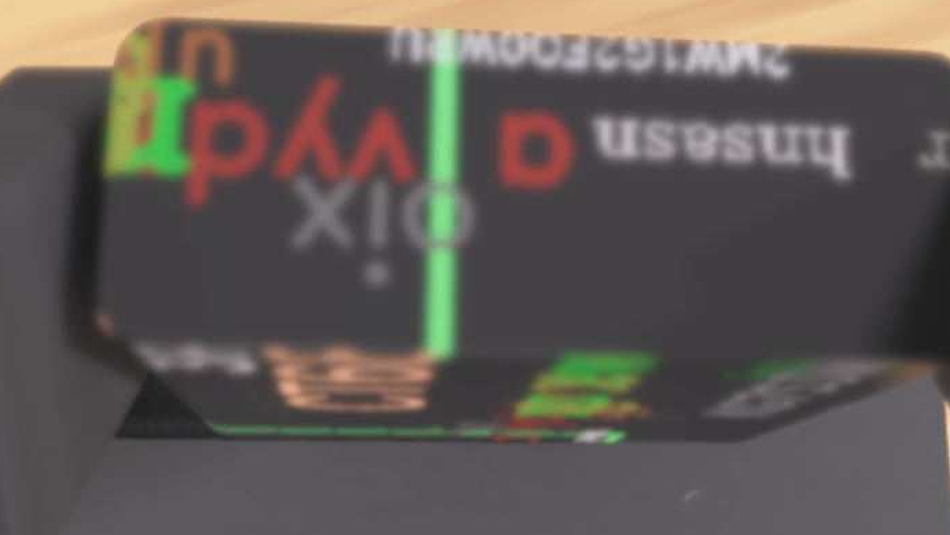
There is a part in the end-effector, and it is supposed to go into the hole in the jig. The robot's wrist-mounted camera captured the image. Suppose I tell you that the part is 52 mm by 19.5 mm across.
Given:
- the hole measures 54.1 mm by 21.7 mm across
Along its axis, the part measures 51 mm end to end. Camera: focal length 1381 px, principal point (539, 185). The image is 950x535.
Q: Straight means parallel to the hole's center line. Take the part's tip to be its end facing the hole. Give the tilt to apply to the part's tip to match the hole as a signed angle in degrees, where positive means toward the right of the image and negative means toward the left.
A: +2°
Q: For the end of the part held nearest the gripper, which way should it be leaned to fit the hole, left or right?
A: left
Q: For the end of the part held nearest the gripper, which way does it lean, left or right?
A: right
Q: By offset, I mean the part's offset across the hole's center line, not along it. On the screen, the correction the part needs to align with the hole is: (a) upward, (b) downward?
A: (a) upward
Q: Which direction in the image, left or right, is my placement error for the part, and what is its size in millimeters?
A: Right, 14.3 mm
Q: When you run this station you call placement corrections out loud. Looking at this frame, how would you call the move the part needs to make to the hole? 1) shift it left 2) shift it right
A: 1
